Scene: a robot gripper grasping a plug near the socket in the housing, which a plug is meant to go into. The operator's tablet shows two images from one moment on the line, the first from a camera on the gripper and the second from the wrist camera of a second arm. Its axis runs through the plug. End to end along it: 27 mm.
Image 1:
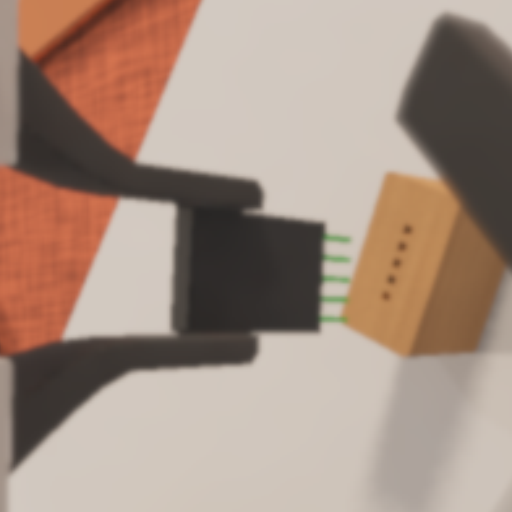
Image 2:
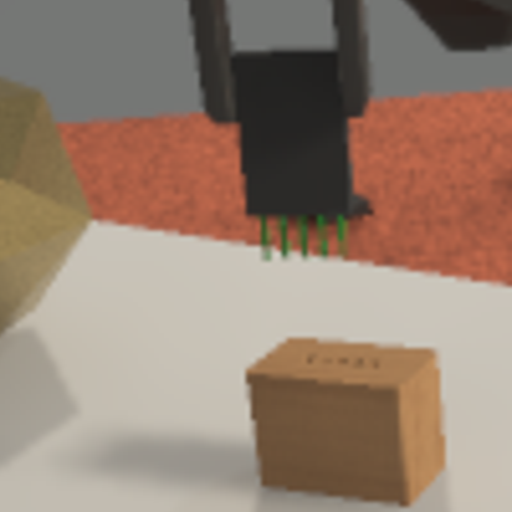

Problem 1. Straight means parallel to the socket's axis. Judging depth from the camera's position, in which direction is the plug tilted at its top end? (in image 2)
Away from the camera's position
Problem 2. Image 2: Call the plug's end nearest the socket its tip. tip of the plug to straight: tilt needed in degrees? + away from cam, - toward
+2.2°
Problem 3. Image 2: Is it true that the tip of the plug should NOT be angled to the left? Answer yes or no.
yes
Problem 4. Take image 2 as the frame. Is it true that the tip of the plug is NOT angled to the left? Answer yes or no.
no
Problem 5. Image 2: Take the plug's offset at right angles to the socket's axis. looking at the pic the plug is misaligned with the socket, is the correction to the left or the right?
to the right
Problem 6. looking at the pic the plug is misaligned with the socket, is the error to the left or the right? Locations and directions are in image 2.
to the left
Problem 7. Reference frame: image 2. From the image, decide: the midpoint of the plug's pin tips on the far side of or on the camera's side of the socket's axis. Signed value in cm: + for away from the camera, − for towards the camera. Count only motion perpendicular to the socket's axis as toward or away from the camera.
-0.45
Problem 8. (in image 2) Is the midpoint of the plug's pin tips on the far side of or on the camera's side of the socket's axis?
camera's side
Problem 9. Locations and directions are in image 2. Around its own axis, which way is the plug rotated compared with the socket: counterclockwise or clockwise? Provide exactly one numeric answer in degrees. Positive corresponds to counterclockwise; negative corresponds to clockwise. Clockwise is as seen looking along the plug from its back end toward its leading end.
19.4
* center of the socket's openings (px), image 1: x=396, y=264
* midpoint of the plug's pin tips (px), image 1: x=347, y=280
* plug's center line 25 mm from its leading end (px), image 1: x=192, y=269
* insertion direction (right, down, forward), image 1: [0.62, -0.02, 0.78]
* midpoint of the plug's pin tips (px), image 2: x=305, y=258
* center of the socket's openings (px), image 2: x=341, y=361
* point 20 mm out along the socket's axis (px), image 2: x=326, y=223
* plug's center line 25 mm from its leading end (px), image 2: x=288, y=63
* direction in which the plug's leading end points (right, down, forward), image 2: [0.04, 0.93, 0.37]
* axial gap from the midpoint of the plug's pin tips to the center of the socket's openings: 1.68 cm
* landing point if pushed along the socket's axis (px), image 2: x=319, y=375
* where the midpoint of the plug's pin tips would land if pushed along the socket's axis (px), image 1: x=424, y=282
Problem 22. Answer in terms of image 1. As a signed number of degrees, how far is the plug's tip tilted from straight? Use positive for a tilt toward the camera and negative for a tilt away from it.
+2.5°
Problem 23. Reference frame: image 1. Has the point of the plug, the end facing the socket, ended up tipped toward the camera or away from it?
Toward the camera
